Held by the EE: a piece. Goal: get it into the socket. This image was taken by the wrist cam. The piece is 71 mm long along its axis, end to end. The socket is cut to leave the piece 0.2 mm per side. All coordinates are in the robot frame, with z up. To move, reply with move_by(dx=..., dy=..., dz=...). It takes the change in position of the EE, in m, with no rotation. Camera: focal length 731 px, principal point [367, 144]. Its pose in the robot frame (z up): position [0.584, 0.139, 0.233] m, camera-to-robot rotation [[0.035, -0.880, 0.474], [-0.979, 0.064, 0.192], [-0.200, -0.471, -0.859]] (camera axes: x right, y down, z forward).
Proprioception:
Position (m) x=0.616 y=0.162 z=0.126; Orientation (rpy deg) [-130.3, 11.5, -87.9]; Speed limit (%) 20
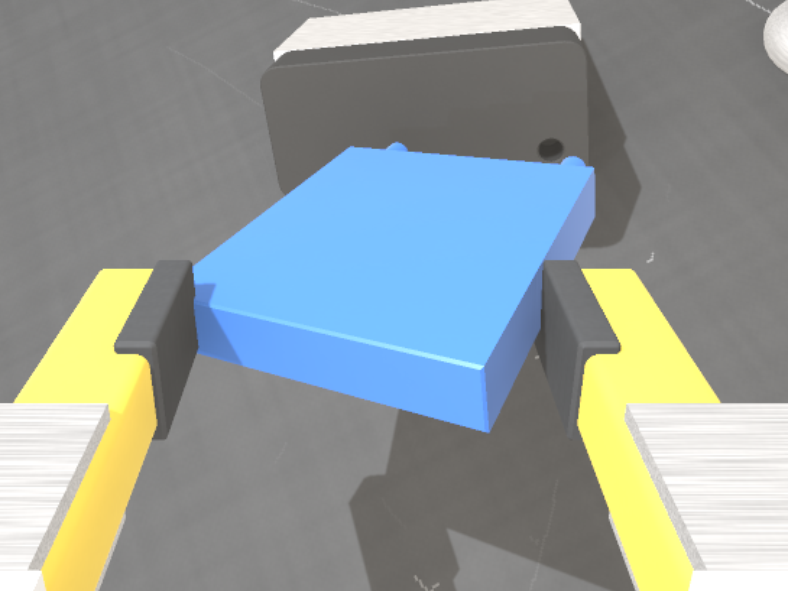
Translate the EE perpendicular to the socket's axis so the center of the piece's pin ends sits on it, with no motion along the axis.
move_by(dx=-0.002, dy=0.005, dz=-0.002)
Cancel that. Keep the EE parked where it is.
move_by(dx=0.000, dy=0.000, dz=0.000)
